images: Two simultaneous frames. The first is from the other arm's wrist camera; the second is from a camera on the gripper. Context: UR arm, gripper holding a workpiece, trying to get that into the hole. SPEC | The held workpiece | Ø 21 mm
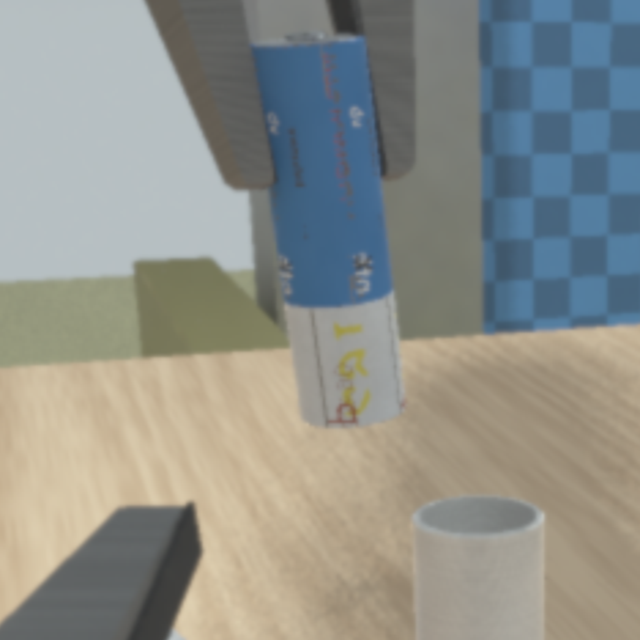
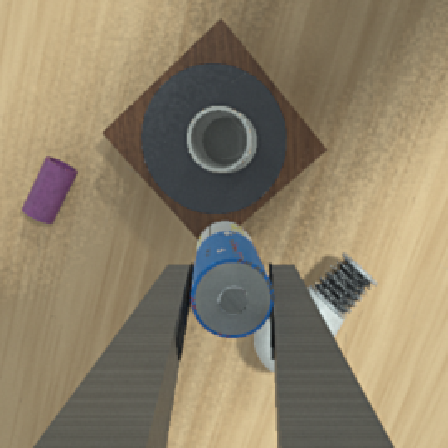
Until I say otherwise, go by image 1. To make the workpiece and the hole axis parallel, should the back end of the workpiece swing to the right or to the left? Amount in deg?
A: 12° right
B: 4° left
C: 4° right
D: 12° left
C
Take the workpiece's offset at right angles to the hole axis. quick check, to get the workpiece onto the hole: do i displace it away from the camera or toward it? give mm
toward the camera, 33 mm
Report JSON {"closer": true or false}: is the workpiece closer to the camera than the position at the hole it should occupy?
{"closer": false}
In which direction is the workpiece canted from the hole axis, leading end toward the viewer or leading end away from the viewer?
Away
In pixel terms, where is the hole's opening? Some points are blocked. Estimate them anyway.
(478, 514)
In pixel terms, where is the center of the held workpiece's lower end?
(353, 412)
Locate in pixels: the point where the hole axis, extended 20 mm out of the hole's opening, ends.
(476, 408)
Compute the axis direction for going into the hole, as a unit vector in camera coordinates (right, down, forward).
[-0.01, 0.94, 0.35]
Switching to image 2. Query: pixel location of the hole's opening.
(219, 139)
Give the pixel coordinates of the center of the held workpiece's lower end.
(224, 249)
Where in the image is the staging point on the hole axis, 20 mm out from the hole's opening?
(215, 138)
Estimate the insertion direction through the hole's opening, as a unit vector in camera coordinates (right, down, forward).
[0.00, -0.25, 0.97]
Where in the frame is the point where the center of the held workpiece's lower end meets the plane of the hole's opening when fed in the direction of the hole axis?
(226, 244)
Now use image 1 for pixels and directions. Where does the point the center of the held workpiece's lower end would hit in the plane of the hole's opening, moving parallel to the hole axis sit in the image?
(356, 466)
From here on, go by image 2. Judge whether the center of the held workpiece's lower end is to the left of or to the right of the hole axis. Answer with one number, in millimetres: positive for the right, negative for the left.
2
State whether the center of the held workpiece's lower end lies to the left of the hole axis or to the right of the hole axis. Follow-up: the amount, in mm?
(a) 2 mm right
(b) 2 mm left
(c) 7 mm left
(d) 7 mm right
a
